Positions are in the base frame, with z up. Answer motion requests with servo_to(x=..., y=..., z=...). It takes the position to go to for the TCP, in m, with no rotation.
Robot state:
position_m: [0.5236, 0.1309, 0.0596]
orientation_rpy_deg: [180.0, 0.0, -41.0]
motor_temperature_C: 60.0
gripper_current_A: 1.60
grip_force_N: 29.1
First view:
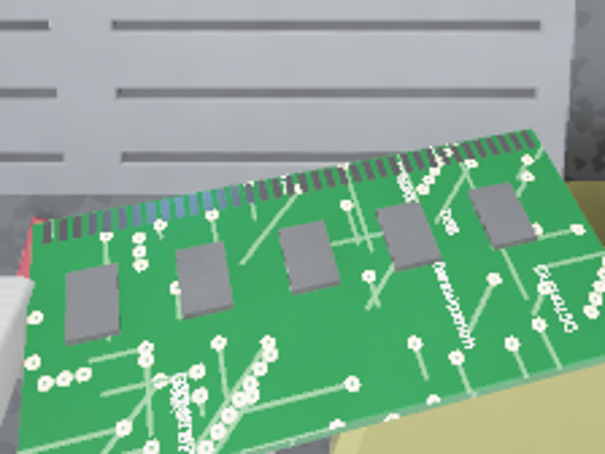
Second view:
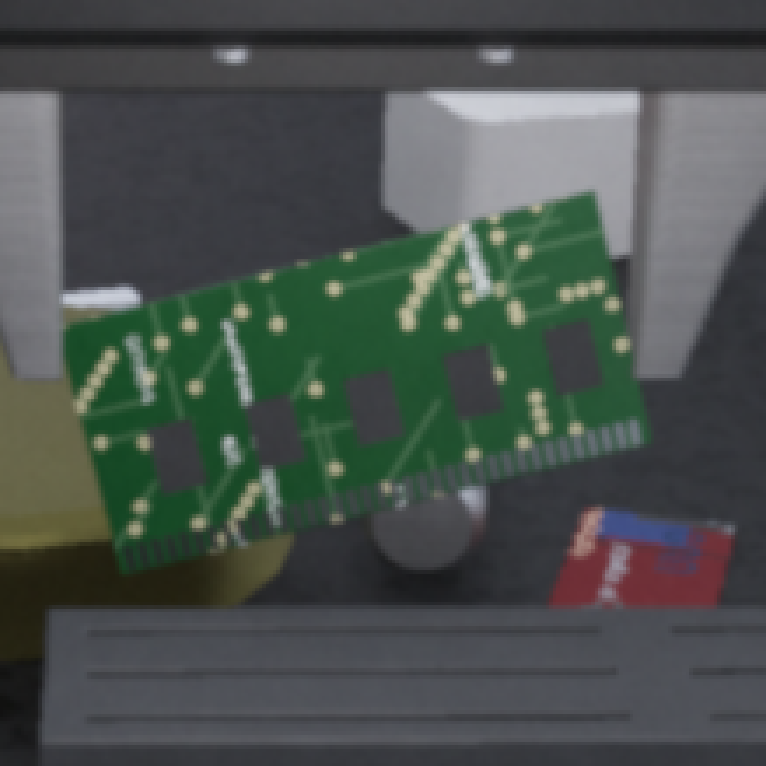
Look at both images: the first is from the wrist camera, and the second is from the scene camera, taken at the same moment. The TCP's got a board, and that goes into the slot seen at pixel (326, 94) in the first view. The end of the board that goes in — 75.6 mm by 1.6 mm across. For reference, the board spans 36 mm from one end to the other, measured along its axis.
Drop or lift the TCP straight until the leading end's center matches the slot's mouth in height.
servo_to(x=0.5236, y=0.1309, z=0.0318)
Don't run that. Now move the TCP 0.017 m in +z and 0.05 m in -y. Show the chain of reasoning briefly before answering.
Now at [0.5236, 0.1309, 0.0596]
Move by [0.0000, -0.0500, 0.0170]
x: 0.5236 + 0.0000 = 0.5236
y: 0.1309 - 0.0500 = 0.0809
z: 0.0596 + 0.0170 = 0.0766
So: servo_to(x=0.5236, y=0.0809, z=0.0766)
